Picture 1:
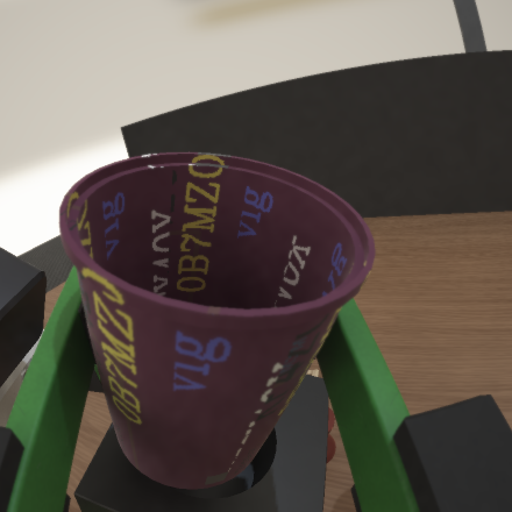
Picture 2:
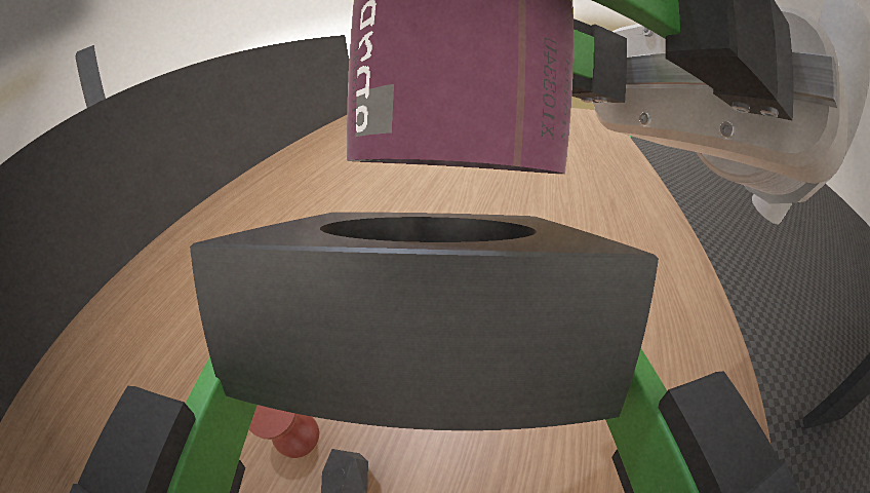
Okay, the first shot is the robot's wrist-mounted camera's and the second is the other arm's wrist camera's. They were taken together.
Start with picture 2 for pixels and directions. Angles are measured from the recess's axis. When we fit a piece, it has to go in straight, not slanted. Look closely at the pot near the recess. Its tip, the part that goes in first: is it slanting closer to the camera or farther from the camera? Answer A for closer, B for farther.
B

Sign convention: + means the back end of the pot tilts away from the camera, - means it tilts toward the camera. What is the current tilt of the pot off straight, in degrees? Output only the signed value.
-3.7

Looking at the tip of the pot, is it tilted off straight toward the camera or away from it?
Away

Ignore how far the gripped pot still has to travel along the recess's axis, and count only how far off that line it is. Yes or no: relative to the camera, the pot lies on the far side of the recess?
No

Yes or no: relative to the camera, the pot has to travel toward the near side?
No

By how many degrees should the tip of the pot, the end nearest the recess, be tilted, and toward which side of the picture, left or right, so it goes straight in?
2.0° to the right

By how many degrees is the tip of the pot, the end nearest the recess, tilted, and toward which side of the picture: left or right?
2.0° to the left

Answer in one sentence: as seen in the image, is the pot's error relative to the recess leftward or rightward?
Its error is rightward.

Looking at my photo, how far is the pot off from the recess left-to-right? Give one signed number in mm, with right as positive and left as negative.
+5.2 mm
